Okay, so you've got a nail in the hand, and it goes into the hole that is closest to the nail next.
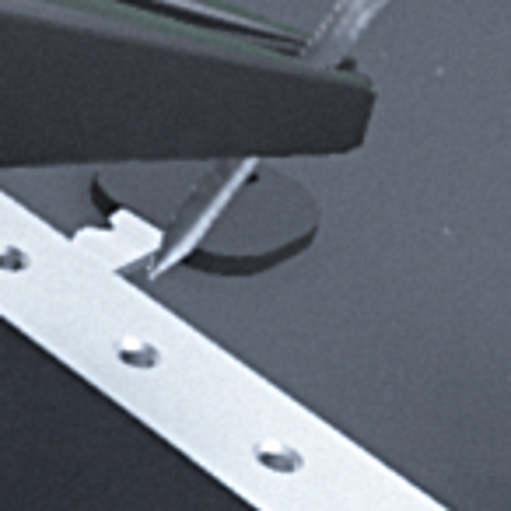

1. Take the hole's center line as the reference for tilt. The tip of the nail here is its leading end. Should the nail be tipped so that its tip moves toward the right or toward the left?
Its tip should move toward the right.

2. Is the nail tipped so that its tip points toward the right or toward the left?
Its tip points toward the left.

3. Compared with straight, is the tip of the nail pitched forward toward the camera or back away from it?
The tip is pitched forward toward the camera.

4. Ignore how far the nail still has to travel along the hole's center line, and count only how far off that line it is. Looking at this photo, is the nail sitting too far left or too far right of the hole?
It's sitting too far left.

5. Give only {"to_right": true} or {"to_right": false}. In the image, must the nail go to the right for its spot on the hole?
{"to_right": true}

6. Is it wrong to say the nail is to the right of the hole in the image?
Yes
